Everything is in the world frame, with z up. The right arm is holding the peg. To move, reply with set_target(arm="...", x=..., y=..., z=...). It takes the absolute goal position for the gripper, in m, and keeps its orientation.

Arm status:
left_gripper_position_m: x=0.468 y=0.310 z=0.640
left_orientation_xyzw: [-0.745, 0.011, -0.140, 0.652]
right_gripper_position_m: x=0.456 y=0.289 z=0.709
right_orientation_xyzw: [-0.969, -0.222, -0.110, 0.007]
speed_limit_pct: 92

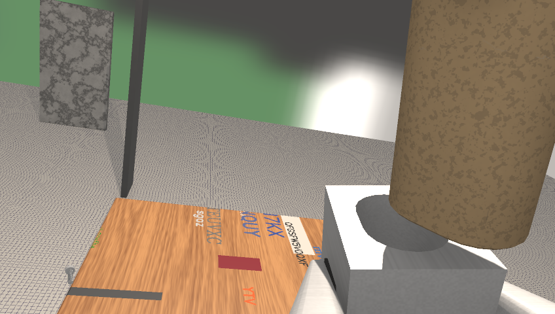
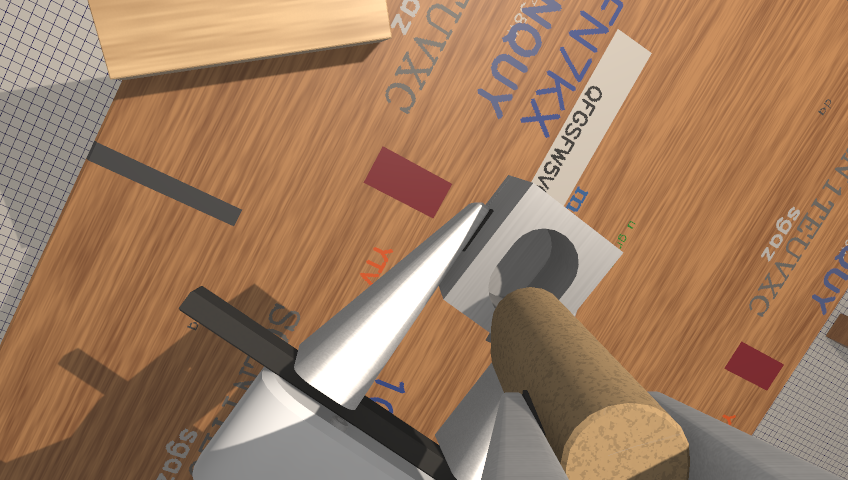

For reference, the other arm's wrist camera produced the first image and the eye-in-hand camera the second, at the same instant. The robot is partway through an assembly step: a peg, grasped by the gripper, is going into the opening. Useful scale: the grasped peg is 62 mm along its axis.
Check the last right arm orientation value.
[-0.969, -0.222, -0.110, 0.007]
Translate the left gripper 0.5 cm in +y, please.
set_target(arm="left", x=0.468, y=0.315, z=0.640)
